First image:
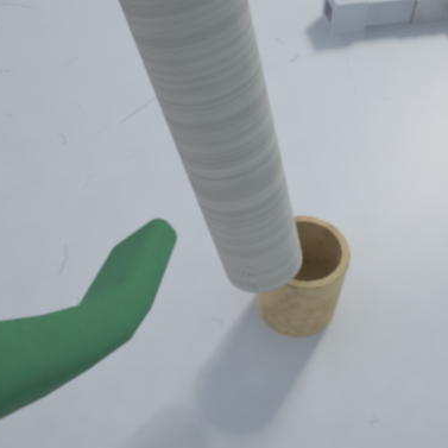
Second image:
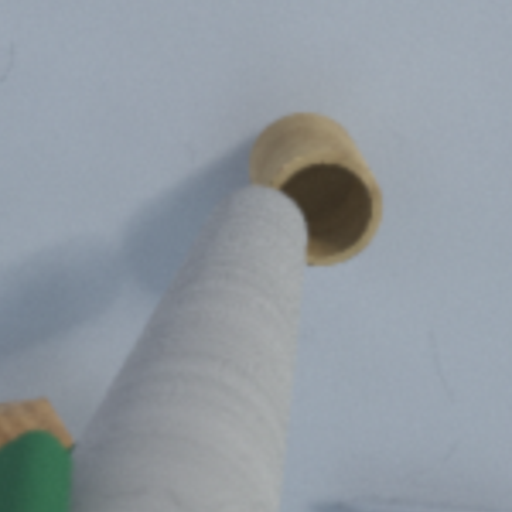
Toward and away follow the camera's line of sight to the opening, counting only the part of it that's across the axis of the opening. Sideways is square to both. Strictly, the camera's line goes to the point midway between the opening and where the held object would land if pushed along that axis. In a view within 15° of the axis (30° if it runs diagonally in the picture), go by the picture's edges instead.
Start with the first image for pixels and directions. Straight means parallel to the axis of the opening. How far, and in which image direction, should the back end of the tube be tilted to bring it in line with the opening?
14° to the right
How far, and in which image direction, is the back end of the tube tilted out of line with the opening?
14° to the left
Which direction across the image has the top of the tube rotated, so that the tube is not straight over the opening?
Left
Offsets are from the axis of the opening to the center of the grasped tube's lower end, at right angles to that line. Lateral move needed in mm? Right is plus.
9.4 mm
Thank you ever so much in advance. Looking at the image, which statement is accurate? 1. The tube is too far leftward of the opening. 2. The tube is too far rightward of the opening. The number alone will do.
1
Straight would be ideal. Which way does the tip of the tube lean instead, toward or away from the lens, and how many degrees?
Toward the lens, 5°
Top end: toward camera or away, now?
away
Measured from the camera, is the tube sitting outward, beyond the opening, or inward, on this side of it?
Inward
